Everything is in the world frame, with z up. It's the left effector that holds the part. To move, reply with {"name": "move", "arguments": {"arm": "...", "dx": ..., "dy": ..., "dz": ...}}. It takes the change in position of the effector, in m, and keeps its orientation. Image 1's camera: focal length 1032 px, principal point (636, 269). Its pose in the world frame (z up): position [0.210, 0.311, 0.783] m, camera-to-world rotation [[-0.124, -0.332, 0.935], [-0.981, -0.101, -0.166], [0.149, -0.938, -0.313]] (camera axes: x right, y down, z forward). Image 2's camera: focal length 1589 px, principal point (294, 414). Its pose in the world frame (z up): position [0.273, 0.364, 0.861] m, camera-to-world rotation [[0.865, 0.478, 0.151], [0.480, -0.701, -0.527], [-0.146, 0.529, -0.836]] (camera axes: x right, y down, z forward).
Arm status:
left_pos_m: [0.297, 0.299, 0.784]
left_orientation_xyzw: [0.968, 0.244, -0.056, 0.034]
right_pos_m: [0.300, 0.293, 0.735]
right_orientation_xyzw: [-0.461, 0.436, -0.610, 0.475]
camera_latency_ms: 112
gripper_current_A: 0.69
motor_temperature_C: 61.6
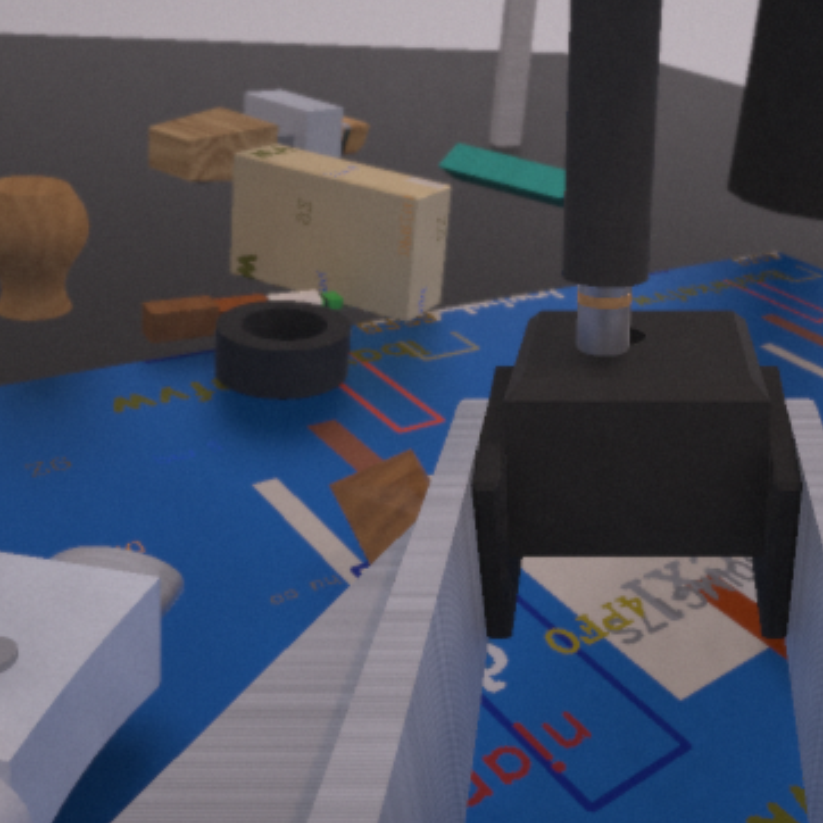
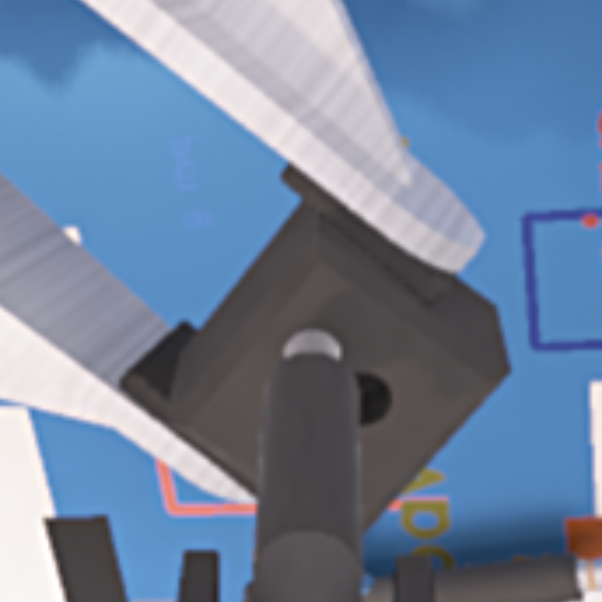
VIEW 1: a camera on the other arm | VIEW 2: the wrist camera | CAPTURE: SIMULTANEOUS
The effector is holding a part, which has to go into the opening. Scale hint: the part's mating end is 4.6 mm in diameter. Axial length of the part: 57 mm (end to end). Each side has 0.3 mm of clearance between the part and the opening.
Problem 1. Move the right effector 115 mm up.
{"name": "move", "arguments": {"arm": "right", "dx": 0.000, "dy": 0.000, "dz": 0.115}}

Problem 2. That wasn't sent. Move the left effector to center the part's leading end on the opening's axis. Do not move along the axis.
{"name": "move", "arguments": {"arm": "left", "dx": 0.006, "dy": -0.002, "dz": 0.000}}

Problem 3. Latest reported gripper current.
0.69 A
